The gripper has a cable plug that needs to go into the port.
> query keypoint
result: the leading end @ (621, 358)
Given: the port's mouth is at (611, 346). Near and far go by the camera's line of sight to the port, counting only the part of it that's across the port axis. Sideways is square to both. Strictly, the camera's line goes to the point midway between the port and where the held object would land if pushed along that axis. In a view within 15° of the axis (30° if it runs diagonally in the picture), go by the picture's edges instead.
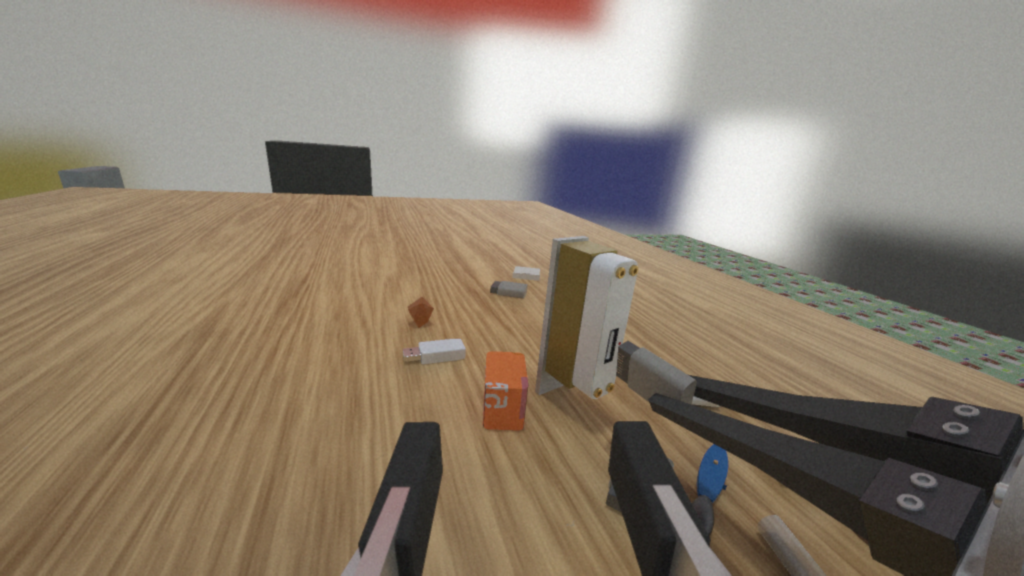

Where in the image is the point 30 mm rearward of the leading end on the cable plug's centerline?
(671, 392)
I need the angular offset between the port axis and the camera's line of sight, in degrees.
58.5 degrees
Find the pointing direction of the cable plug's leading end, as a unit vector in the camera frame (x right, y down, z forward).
[-0.57, -0.41, 0.71]
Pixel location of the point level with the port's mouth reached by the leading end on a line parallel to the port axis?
(604, 348)
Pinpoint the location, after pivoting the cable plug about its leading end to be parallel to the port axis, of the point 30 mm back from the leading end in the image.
(673, 387)
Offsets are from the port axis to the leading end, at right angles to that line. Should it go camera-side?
No.
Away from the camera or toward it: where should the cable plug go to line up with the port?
Away from it
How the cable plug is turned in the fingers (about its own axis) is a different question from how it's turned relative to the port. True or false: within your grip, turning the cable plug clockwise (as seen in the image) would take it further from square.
True
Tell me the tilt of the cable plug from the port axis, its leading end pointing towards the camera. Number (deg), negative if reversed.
2.1
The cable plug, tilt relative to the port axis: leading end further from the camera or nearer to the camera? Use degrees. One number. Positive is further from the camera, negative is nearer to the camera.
-2.1
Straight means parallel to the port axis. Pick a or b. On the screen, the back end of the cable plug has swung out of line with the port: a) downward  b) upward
a
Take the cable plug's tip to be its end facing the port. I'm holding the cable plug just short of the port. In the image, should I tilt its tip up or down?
Down
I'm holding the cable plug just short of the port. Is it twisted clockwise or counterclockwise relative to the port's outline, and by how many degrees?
Counterclockwise, 15.2 degrees.
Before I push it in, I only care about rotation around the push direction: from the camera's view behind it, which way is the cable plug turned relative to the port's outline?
Counterclockwise
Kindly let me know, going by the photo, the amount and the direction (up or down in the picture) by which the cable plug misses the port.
Down, 3 mm
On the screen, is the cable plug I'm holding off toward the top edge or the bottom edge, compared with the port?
bottom
